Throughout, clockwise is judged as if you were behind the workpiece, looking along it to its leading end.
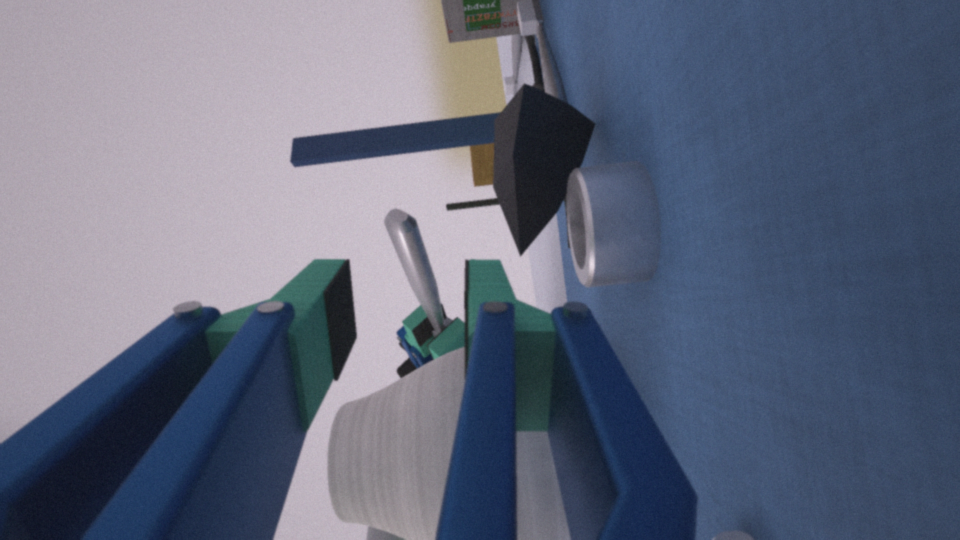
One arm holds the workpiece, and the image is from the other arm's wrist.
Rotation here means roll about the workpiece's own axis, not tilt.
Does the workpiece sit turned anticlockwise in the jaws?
no
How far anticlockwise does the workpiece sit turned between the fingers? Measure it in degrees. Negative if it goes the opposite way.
-12
